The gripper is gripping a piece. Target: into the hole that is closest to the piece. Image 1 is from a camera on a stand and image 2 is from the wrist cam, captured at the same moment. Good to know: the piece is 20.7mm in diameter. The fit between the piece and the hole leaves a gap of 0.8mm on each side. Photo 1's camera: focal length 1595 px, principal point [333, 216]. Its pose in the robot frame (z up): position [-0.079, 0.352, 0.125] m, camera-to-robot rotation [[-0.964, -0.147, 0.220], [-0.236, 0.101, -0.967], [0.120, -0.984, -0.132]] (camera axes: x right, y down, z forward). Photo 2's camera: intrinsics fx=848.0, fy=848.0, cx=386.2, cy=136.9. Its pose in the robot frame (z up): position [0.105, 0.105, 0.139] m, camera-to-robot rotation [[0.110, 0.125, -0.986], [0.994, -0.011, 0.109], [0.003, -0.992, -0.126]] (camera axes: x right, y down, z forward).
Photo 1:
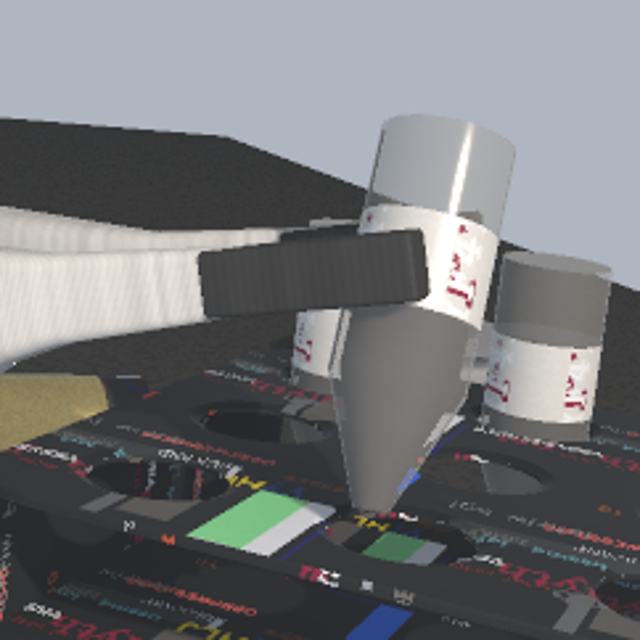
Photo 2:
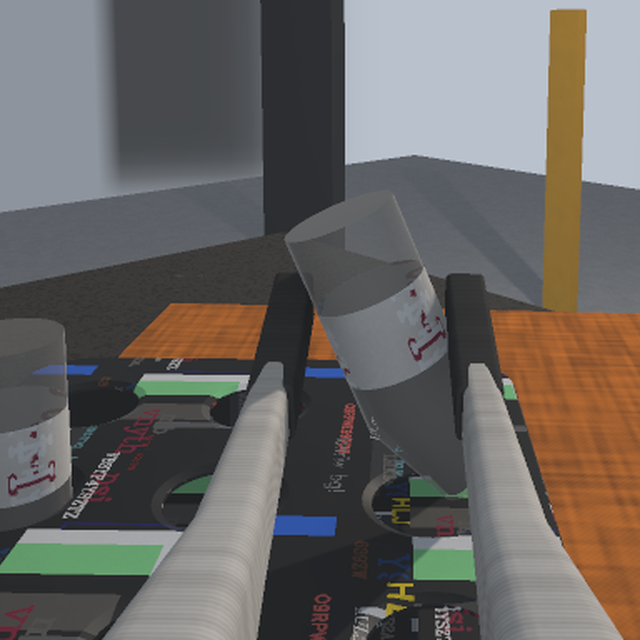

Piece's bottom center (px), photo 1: [369, 509]
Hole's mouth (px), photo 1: [402, 531]
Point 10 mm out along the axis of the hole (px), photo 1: [411, 465]
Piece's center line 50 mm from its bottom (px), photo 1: [440, 182]
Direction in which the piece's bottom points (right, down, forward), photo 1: [-0.22, 0.94, -0.25]
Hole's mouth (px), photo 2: [430, 498]
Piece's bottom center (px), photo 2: [458, 491]
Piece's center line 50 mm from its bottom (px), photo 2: [353, 250]
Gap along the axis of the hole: 3.8 mm
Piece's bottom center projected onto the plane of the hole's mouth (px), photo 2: [457, 510]
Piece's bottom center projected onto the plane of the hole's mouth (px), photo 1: [366, 535]
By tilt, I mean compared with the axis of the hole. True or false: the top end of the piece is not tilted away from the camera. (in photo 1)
False
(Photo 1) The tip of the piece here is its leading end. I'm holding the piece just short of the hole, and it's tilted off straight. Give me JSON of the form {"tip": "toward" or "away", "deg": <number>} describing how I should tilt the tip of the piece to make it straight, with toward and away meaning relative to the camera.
{"tip": "away", "deg": 22}
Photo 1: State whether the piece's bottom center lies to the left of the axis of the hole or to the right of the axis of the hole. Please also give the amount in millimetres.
Left, 5.1 mm
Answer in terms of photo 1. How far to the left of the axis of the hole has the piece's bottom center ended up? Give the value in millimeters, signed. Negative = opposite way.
5.1
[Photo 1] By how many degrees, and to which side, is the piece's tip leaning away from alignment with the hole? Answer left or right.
5 degrees, left
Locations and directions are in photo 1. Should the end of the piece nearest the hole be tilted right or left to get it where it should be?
right
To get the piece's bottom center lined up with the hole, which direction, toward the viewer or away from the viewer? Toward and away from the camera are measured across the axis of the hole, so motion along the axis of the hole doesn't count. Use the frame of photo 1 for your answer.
Away
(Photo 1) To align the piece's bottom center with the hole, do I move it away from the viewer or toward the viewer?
Away
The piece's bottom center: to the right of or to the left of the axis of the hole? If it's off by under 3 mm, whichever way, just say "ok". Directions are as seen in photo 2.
Right
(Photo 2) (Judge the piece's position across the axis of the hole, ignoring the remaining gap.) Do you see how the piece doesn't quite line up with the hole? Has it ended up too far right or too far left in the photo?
It's ended up too far right.
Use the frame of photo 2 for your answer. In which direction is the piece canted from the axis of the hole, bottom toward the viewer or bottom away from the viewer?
Away
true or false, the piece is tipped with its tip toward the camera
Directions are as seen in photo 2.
false
